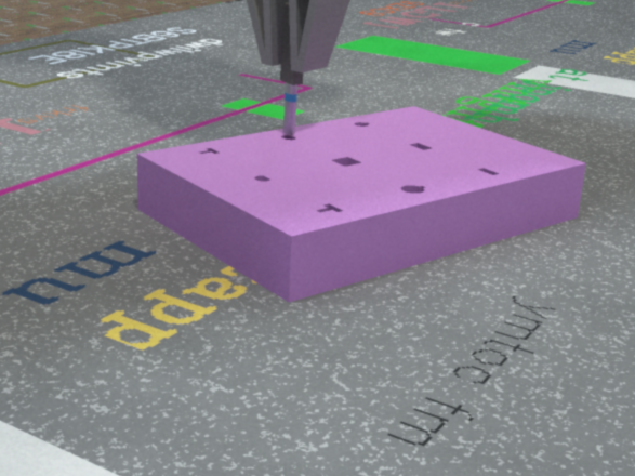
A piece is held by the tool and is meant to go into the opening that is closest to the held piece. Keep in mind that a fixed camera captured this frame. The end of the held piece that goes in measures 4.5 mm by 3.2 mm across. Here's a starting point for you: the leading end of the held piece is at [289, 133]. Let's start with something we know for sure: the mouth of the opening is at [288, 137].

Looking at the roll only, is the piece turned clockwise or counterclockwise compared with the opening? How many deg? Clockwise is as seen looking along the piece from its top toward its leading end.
Hard to tell from this view: somewhere between 19° clockwise and 15° counterclockwise. I'd look again from closer, or from another side.
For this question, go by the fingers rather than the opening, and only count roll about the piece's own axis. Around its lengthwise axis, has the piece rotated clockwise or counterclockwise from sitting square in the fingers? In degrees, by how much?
Can't tell exactly from this view: probably between 43° clockwise and 9° clockwise. I'd look again from closer, or from another side.
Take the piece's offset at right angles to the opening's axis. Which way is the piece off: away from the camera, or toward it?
away
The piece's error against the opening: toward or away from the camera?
Away
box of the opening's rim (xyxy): [281, 135, 295, 139]
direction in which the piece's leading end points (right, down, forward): [-0.05, 0.92, 0.38]
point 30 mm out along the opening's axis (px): [292, 36]
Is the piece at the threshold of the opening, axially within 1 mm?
yes
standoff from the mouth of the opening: 1 mm
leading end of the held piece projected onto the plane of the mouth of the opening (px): [288, 134]
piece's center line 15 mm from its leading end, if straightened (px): [290, 83]
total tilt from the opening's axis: 1°
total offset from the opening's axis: 3 mm
